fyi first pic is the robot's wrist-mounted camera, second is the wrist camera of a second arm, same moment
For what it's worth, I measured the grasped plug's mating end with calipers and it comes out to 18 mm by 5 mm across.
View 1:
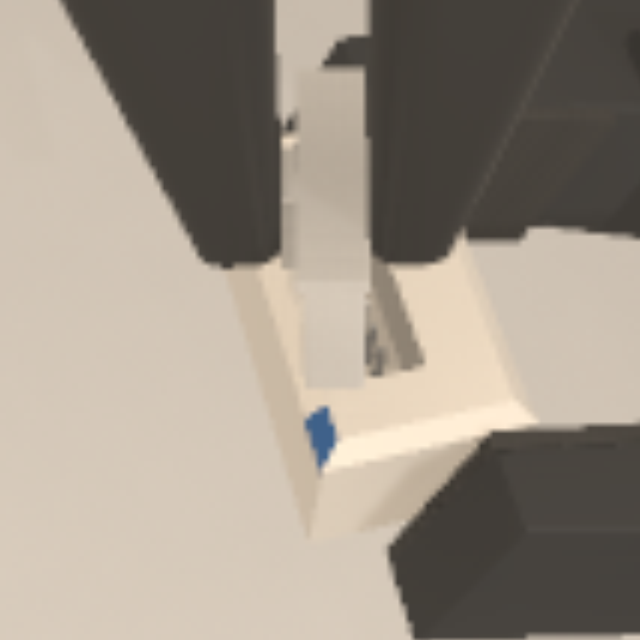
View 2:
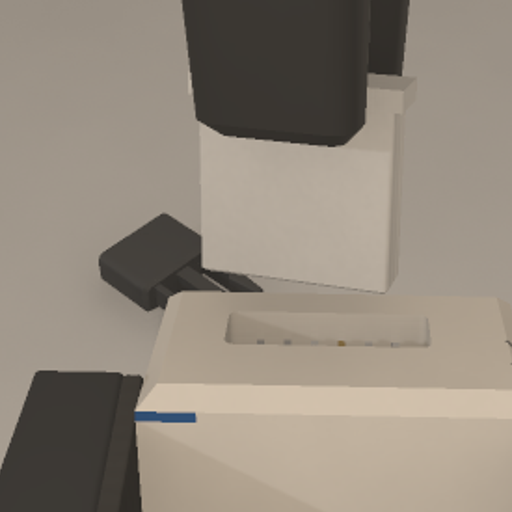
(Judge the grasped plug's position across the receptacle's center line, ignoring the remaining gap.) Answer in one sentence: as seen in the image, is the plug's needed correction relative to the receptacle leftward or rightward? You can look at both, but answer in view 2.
Its needed correction is rightward.
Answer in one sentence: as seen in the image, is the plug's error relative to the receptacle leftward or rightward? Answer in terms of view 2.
Its error is leftward.
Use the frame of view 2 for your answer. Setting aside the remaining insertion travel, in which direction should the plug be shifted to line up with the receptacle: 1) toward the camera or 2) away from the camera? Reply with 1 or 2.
1
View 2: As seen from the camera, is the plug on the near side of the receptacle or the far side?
far
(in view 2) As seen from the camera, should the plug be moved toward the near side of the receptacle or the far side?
near
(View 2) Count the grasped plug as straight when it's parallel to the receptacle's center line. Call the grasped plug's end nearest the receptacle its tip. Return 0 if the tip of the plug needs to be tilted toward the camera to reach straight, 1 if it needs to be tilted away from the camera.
1
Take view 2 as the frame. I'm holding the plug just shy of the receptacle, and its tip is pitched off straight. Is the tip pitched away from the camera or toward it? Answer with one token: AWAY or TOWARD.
TOWARD
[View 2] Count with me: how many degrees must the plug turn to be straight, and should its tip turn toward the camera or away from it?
6 degrees, away from the camera.
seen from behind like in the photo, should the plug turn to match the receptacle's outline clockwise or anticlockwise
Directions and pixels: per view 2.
anticlockwise
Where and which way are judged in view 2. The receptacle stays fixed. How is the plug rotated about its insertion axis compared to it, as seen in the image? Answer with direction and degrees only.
clockwise 16 degrees
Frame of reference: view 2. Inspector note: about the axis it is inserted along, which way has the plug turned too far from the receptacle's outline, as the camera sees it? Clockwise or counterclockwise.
clockwise
